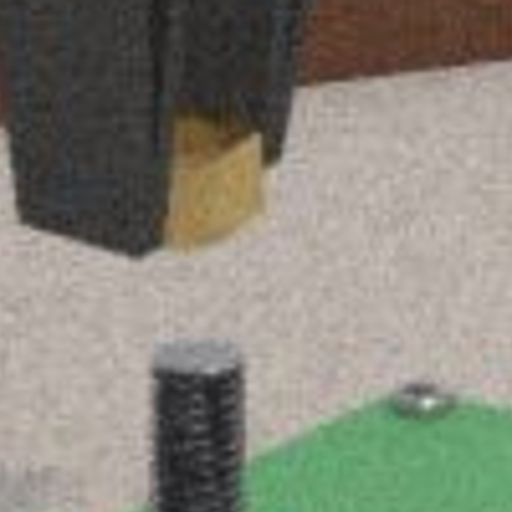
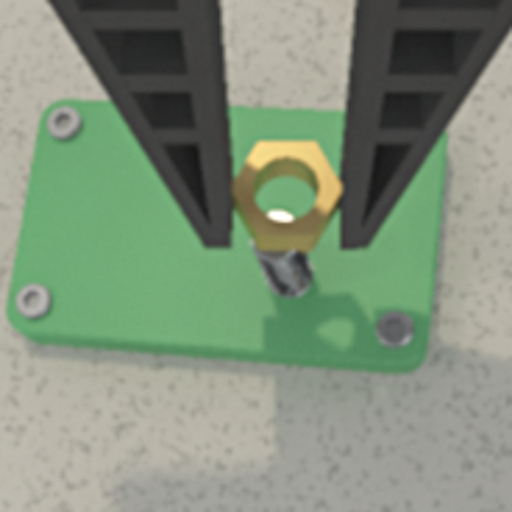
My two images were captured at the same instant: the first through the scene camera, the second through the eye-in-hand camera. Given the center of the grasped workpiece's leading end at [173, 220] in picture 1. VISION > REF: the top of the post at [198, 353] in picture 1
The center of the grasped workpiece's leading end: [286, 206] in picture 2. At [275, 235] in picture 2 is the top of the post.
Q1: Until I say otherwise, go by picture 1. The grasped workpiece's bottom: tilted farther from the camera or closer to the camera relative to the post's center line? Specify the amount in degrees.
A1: 5° farther

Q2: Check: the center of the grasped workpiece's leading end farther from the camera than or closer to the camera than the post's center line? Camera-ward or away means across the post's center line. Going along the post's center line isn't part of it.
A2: Closer

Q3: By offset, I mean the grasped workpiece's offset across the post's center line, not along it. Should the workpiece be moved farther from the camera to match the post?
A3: Yes

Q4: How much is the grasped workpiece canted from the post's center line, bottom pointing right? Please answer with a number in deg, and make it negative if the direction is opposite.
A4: 6

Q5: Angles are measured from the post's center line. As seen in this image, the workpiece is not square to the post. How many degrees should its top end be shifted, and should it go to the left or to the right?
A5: 6 degrees, to the right
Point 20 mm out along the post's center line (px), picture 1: [201, 109]
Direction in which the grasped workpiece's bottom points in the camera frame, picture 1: [0.07, 0.98, 0.19]
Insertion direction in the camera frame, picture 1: [-0.02, 1.00, 0.10]
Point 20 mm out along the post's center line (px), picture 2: [254, 178]
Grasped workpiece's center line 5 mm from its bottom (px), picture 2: [286, 193]
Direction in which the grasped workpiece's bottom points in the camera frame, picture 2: [0.02, 0.17, 0.99]
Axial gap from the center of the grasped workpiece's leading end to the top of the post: 11.7 mm
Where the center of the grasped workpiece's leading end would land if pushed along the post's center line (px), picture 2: [295, 238]
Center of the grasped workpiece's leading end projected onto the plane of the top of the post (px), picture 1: [171, 363]
